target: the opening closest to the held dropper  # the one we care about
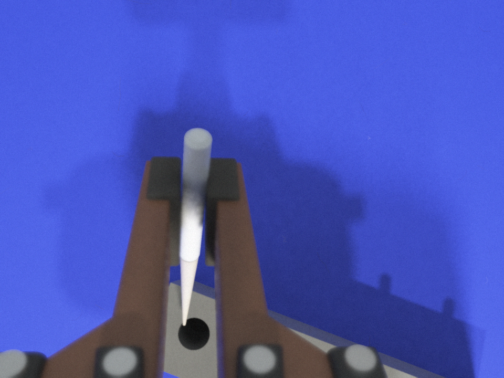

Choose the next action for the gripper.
Tilt the held dropper's back end 5.1° left and 26.7° down in the image, pivoting on its tip. Move the held dropper 3.2 mm right and 3.8 mm down in the image. Then push it straight in.
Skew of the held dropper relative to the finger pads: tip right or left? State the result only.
left
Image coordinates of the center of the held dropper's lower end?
[184, 324]
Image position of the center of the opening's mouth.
[193, 333]
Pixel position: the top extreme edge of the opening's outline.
[194, 317]
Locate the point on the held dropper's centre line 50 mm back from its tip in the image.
[189, 257]
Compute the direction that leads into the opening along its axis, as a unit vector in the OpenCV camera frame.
[-0.05, 0.14, 0.99]
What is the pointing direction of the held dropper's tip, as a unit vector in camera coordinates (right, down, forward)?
[-0.13, 0.57, 0.81]
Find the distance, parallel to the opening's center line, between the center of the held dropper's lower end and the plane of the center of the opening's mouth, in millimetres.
Unclear from nearly end-on: probably 0 to 18 mm. A look from the side would settle it.
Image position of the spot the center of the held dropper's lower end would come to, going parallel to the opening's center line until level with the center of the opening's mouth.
[185, 322]
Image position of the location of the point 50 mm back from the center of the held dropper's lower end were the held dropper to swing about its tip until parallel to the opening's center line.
[169, 345]
